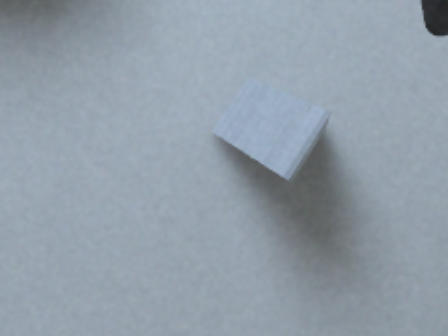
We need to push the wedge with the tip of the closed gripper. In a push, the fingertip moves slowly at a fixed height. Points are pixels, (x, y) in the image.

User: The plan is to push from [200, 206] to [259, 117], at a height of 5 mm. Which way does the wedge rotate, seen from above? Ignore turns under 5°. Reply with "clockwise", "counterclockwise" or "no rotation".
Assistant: clockwise
